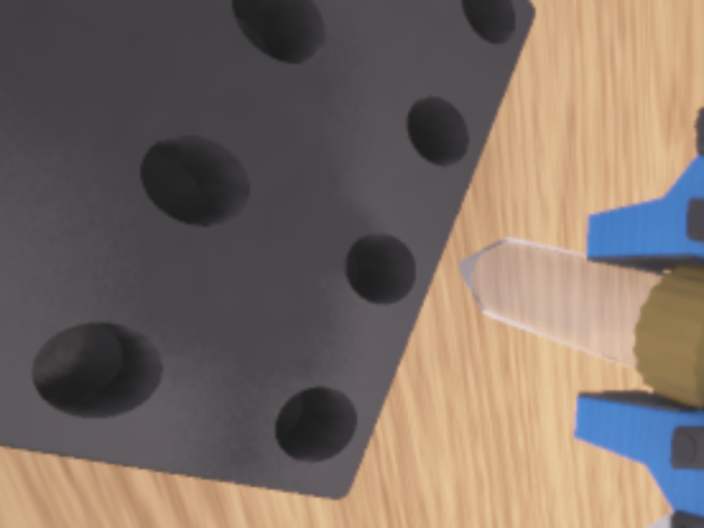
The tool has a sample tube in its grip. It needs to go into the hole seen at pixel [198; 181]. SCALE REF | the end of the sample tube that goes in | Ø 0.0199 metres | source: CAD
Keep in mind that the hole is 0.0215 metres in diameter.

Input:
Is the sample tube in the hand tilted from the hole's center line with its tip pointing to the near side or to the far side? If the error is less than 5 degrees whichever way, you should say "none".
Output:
none

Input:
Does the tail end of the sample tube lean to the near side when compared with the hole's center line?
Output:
Yes

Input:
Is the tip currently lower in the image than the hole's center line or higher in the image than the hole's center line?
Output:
Lower

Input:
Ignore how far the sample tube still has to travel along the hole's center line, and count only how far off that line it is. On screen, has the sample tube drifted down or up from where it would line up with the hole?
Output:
Down

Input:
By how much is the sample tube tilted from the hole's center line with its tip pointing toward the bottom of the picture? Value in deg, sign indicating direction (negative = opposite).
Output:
-10

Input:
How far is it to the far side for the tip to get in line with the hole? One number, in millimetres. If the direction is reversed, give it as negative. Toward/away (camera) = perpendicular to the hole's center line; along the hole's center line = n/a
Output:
-39.3
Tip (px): (467, 267)
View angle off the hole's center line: 17 degrees
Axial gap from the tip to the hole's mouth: 44.2 mm
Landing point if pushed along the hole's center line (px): (381, 268)
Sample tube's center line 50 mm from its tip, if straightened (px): (607, 264)
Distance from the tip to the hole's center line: 48.1 mm
